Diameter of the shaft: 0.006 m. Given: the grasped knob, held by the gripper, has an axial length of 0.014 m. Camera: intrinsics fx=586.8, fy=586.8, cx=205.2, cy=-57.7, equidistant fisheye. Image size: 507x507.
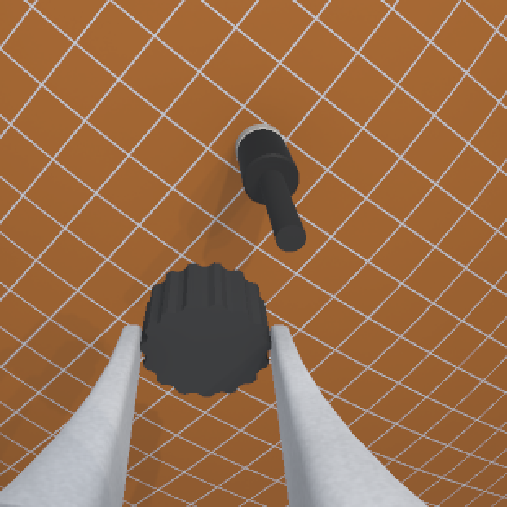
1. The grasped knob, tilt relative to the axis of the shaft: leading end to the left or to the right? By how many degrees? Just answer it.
1.0 degrees right
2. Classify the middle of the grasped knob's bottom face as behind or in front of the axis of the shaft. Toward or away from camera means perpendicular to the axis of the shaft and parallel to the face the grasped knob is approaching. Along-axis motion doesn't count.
Behind
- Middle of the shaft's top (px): [291, 238]
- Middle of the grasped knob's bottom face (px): [205, 309]
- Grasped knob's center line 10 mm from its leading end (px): [205, 341]
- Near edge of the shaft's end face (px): [289, 225]
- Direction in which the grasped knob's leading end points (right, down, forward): [0.00, 0.00, 1.00]
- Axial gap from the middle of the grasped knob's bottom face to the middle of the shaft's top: 0.006 m
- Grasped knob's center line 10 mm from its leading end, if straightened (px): [206, 339]
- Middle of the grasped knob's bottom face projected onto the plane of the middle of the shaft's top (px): [205, 294]
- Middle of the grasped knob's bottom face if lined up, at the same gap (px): [295, 251]
